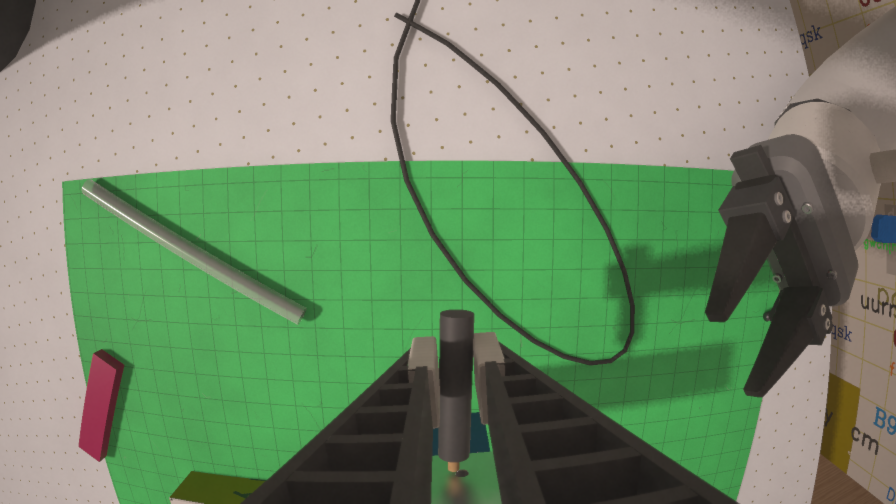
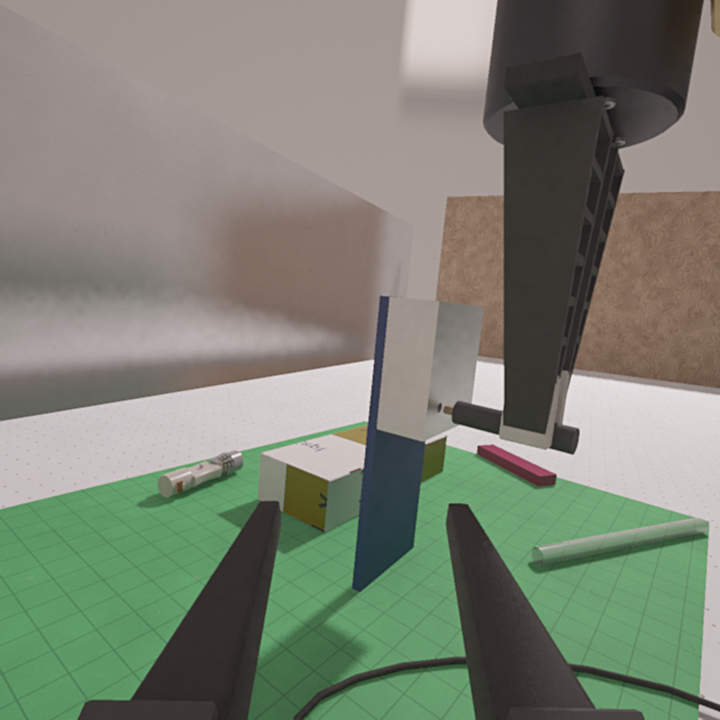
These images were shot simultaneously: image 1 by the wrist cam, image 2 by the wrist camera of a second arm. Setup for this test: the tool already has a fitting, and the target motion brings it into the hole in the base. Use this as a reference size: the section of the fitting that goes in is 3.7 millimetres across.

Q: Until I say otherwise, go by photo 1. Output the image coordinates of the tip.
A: (453, 468)
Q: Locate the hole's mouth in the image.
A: (461, 473)
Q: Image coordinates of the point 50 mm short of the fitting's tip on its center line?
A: (457, 320)
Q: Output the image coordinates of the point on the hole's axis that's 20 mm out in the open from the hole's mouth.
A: (457, 419)
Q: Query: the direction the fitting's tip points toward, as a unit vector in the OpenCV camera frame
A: [-0.02, 0.99, 0.13]
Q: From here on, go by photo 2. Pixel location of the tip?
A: (445, 409)
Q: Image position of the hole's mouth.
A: (439, 407)
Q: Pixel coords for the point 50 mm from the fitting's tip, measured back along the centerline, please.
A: (569, 439)
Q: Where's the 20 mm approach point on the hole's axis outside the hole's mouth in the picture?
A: (485, 417)
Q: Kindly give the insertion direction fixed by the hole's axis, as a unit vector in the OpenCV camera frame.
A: [-0.82, -0.15, 0.55]
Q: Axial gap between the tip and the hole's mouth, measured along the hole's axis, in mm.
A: 1.5 mm
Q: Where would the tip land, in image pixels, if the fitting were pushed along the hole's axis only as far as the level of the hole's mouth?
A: (442, 408)
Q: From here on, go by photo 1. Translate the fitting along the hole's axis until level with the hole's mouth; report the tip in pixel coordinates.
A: (453, 472)
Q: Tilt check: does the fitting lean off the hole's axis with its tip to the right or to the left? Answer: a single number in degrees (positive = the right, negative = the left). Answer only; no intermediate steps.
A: -5
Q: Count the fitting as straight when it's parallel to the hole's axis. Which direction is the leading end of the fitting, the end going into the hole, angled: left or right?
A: left
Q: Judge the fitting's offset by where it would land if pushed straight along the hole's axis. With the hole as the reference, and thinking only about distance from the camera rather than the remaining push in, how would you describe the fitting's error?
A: Further from the camera than the target
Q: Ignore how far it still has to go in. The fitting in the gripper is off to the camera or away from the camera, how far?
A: Away from the camera, 0.8 mm.
